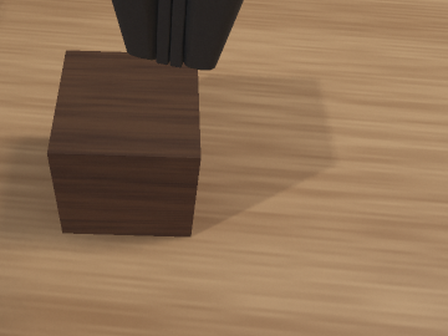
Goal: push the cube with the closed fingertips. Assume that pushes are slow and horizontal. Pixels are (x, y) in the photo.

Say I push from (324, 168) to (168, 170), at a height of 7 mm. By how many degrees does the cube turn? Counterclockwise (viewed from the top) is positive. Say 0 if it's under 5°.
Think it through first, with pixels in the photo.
In the photo, it goes mostly left.
The center of mass is at (129, 144). Projected to the push's height, it's at (129, 170).
The push's line passes through the center of mass.
Pushing left, through the center of mass, slides it with almost no turn.
Answer: 0
